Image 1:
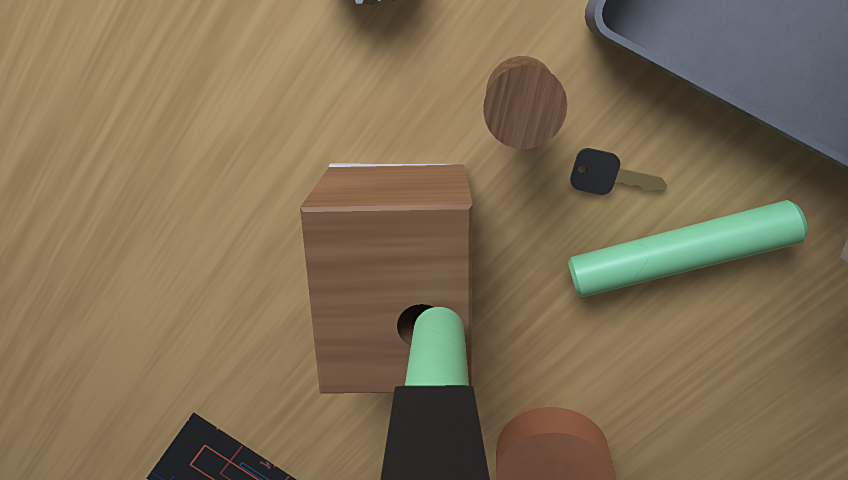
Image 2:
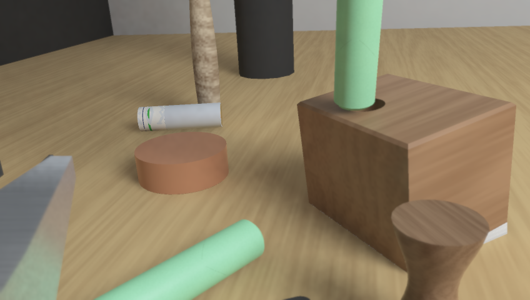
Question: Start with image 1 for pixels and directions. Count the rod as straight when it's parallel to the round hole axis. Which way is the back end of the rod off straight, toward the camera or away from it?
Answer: Toward the camera, by 9°.
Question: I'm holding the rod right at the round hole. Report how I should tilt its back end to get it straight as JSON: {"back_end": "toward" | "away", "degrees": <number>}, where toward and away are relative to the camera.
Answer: {"back_end": "away", "degrees": 9}
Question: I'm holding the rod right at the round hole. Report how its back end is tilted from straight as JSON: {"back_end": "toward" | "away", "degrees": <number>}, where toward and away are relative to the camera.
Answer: {"back_end": "toward", "degrees": 9}
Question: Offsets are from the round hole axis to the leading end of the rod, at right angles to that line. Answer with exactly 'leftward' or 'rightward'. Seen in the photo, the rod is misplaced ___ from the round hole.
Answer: rightward
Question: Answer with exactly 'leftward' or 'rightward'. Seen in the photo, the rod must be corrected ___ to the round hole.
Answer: leftward
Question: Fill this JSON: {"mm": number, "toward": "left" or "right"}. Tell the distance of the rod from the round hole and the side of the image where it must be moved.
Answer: {"mm": 6, "toward": "left"}
